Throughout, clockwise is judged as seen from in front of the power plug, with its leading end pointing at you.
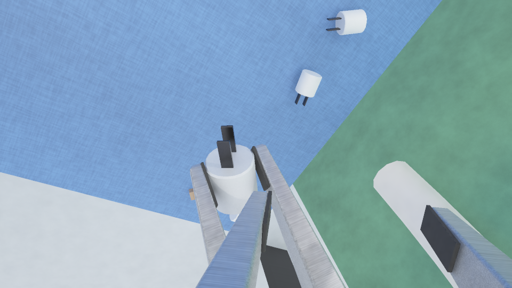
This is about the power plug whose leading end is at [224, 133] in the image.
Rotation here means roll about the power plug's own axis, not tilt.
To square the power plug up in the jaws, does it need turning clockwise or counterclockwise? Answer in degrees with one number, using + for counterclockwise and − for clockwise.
27
